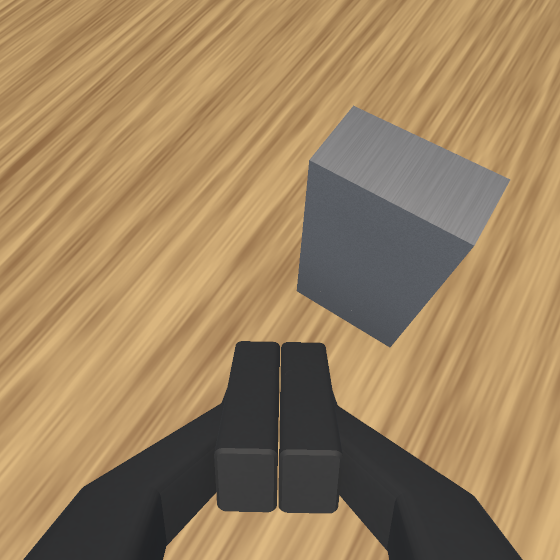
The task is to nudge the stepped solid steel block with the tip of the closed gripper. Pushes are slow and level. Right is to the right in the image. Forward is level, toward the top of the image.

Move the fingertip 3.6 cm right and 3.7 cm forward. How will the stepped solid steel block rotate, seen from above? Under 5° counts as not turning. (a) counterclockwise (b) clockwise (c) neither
a

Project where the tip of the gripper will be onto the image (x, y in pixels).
[429, 217]
